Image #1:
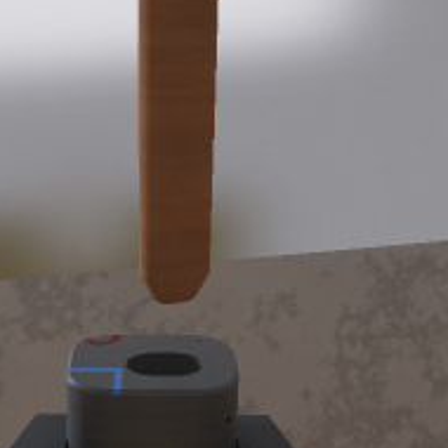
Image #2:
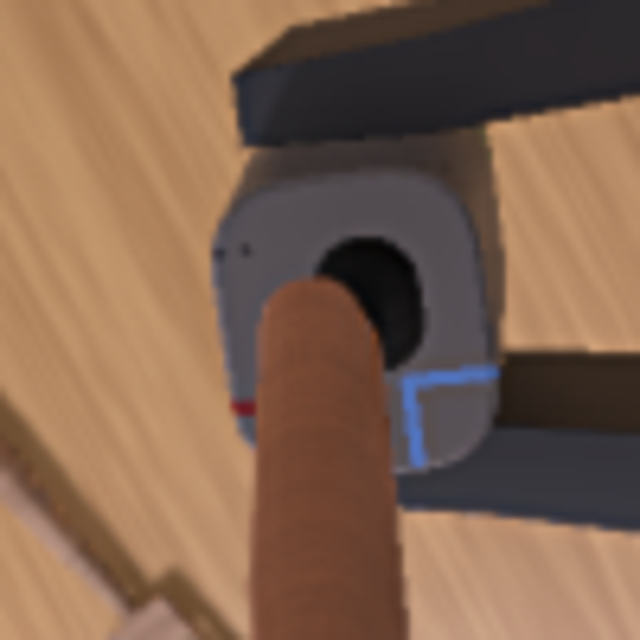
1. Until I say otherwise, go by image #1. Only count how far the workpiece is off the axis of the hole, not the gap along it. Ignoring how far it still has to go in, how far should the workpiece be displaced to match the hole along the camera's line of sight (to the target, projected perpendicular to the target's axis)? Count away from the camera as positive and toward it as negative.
-3 mm
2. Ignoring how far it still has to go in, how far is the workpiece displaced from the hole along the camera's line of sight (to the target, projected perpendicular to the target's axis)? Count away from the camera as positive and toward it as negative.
+3 mm
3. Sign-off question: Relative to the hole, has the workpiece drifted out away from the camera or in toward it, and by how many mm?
Out away from the camera, 3 mm
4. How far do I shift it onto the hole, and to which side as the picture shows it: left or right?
1 mm to the left
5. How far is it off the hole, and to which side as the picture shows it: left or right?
1 mm to the right
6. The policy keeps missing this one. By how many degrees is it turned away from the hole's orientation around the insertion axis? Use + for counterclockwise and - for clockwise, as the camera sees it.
23°
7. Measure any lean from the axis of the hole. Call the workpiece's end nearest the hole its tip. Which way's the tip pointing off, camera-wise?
Away from the camera.
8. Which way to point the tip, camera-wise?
Toward the camera.
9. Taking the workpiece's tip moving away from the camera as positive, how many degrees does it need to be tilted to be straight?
-5°
